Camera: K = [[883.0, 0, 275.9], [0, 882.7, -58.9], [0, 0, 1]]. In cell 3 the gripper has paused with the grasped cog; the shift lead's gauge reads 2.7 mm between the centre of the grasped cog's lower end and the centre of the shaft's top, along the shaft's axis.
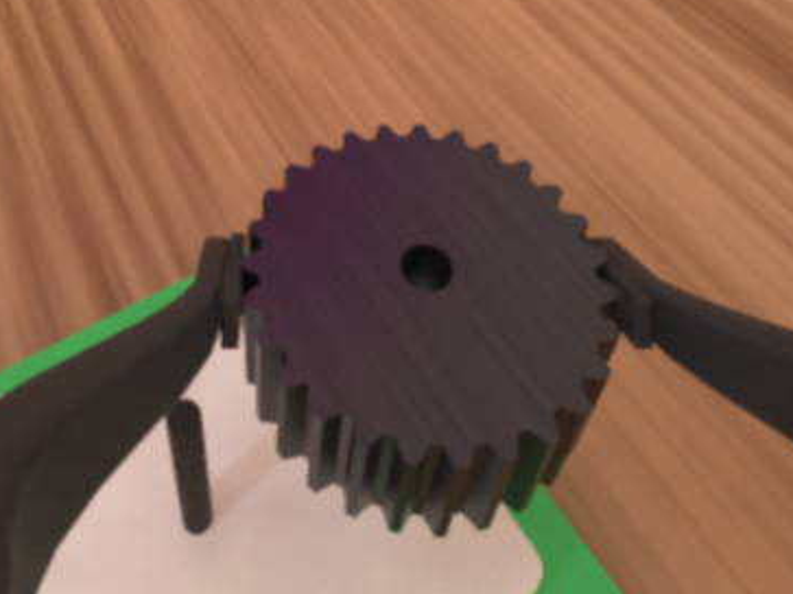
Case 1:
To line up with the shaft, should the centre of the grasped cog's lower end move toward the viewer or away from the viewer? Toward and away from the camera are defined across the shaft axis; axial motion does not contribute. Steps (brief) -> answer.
Lower end at (411, 345), shaft at (183, 417)
Gap along the axis ≈ 2.7 mm
Pushed straight on, it lands at (409, 354)
Its miss has a component of 75.1 px away from the viewer
Scale that way ≈ 7.07 px/mm
Offset = 75.1 / 7.07 = 10.6 mm
Answer: Toward
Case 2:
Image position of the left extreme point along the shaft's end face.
(165, 416)
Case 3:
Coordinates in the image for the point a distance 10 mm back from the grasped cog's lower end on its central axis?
(418, 308)
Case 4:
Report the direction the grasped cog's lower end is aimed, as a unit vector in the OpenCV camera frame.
[-0.01, 0.79, 0.61]
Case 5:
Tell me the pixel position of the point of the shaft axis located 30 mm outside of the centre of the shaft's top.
(167, 300)
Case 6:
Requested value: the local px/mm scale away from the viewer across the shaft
7.5
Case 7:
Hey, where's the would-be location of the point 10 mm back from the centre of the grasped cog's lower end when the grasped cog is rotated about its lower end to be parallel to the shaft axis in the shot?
(417, 308)
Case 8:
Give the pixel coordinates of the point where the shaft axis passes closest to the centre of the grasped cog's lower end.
(182, 408)
